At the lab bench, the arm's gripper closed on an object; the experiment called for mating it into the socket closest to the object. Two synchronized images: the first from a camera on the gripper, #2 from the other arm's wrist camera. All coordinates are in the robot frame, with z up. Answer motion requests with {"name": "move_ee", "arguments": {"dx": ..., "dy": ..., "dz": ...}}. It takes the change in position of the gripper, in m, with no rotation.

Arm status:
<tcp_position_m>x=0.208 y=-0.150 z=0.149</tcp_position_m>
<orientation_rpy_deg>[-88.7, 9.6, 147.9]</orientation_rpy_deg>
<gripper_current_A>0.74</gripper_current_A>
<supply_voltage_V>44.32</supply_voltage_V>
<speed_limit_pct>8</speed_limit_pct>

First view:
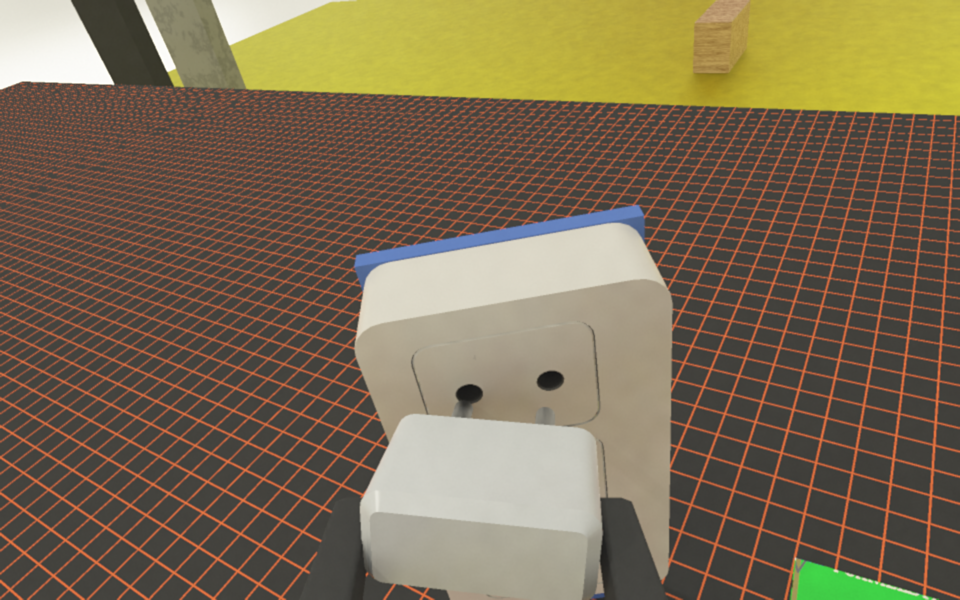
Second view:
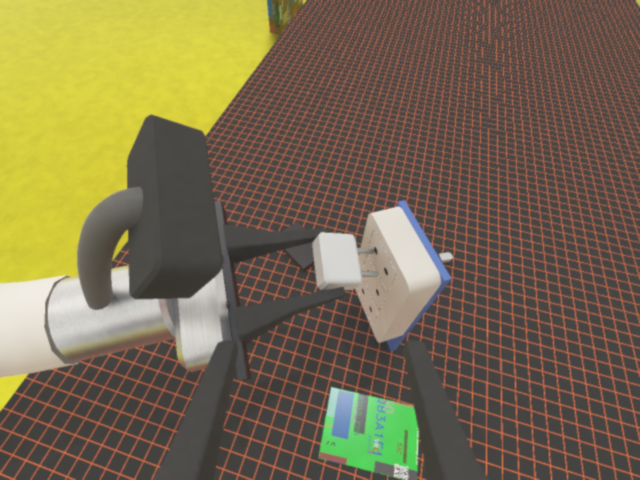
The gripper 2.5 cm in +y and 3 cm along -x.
{"name": "move_ee", "arguments": {"dx": -0.030, "dy": 0.025, "dz": 0.000}}
